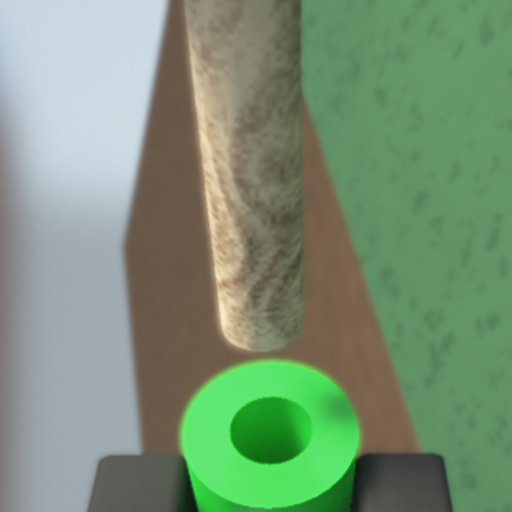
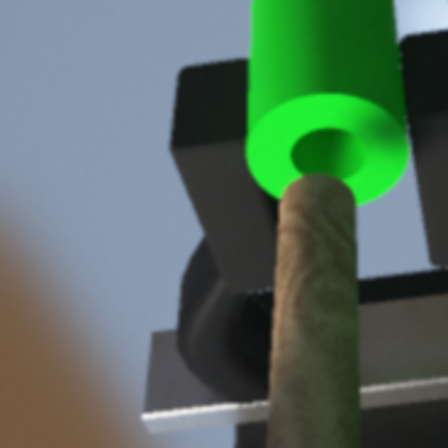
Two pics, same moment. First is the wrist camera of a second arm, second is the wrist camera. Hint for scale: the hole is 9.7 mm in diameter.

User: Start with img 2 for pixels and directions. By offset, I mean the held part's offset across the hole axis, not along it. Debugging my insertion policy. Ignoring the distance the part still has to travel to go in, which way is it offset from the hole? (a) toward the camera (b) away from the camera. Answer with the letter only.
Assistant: a
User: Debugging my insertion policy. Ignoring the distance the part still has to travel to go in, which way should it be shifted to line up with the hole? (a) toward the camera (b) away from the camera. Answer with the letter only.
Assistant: b
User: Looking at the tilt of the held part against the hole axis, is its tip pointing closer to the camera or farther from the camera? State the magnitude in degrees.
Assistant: 7 degrees farther
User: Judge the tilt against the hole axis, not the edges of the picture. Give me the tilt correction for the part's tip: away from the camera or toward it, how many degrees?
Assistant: Toward the camera, 7°
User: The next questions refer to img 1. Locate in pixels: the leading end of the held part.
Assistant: (263, 332)
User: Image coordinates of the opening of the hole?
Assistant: (271, 429)
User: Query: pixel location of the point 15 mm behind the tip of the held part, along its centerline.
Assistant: (255, 206)
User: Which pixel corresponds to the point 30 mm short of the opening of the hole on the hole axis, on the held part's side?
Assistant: (258, 219)
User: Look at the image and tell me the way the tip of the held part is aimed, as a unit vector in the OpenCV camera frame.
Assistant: [-0.01, 0.72, 0.70]
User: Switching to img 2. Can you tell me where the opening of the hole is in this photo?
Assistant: (328, 155)
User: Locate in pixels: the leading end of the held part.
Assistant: (318, 197)
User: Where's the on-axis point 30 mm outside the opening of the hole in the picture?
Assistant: (335, 352)
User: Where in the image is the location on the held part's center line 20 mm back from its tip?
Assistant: (316, 323)
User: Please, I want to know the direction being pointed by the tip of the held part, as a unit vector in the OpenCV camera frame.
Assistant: [-0.04, -0.74, 0.67]
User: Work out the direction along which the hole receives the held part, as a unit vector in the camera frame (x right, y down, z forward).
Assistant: [-0.07, -0.82, 0.57]
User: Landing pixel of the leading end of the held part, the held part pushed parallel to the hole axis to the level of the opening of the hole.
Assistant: (316, 128)
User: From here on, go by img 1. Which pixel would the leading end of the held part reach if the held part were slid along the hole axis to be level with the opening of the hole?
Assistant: (267, 396)
